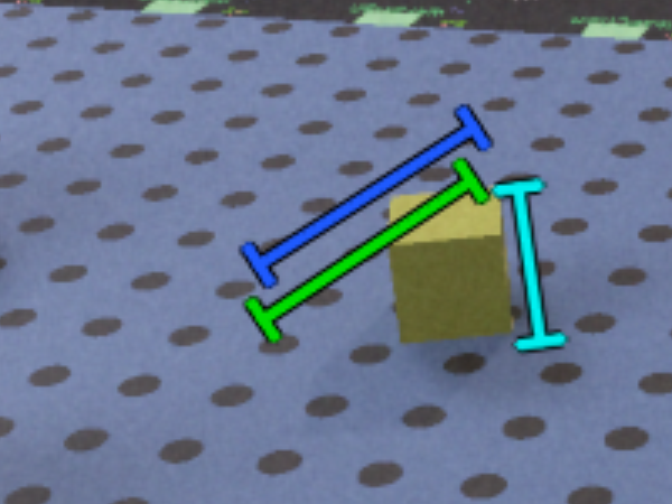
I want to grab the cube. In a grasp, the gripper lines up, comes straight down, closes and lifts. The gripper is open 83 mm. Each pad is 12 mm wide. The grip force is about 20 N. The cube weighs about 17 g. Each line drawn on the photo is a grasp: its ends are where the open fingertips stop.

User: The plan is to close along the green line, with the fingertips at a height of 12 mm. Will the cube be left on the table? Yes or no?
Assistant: Yes
